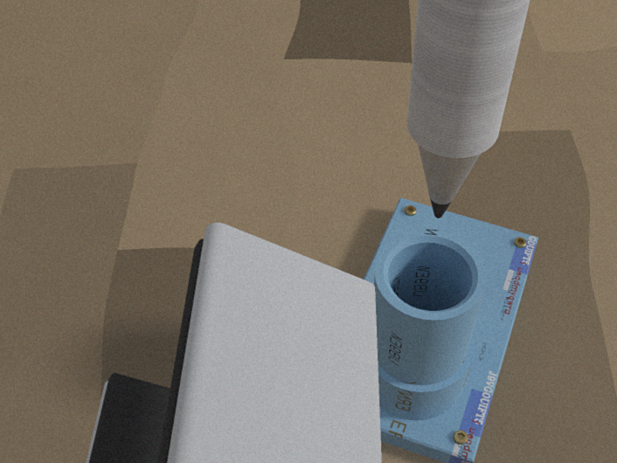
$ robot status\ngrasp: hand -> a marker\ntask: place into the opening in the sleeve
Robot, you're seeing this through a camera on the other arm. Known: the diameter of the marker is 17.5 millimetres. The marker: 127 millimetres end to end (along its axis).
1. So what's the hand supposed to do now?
It's lined up and straight, so slide it straight in.
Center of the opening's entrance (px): [430, 272]
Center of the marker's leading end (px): [438, 215]
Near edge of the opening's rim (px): [425, 307]
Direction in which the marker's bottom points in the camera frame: [-0.05, 0.55, 0.83]
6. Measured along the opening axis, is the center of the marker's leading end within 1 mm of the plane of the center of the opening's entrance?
No
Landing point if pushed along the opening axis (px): [428, 274]
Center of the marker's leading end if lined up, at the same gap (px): [440, 213]
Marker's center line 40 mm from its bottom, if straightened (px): [463, 61]
